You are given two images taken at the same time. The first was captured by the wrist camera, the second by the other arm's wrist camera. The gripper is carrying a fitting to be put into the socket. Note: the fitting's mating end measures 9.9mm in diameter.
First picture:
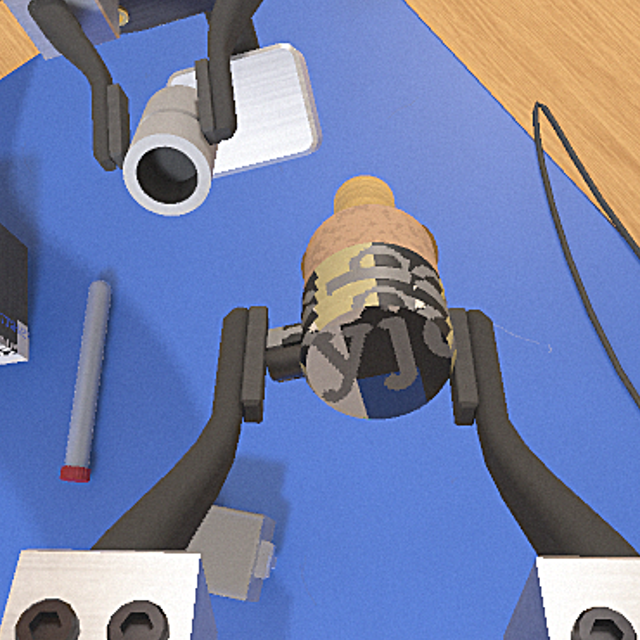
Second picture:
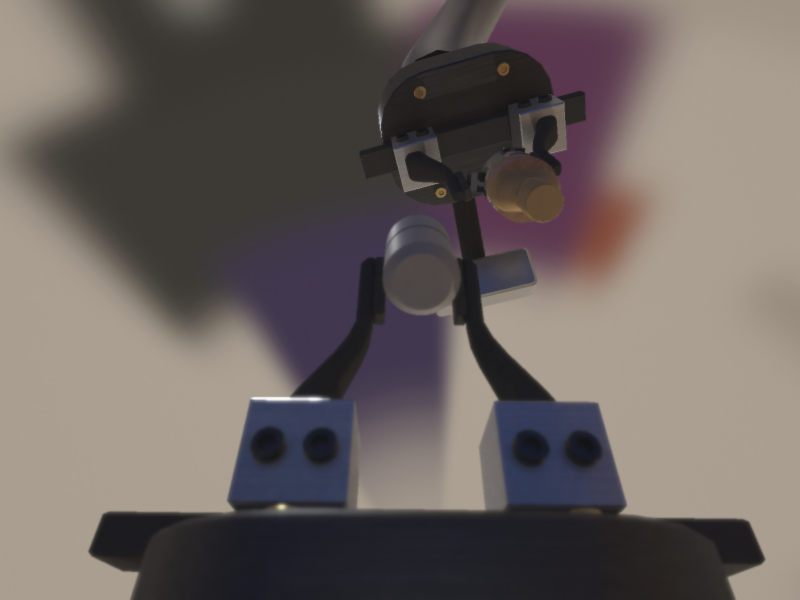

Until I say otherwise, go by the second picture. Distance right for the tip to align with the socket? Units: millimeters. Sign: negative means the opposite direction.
-32.4

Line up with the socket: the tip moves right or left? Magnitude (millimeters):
left, 32.4 mm

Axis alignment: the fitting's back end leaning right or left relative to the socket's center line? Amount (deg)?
left, 0.9°

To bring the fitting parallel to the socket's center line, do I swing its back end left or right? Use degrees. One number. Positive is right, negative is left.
0.9

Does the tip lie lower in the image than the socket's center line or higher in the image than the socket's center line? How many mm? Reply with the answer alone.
higher, 8.1 mm

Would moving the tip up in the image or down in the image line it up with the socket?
down
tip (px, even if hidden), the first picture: (363, 202)
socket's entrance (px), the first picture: (167, 176)
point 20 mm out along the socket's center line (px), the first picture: (150, 232)
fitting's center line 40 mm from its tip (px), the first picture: (377, 349)
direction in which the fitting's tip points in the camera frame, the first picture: [0.01, -0.63, 0.78]
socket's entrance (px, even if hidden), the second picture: (417, 246)
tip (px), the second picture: (544, 203)
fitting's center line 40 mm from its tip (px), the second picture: (509, 180)
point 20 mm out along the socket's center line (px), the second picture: (415, 226)
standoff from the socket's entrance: 10.8 mm
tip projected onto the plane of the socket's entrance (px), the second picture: (557, 212)
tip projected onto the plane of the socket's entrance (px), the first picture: (360, 173)
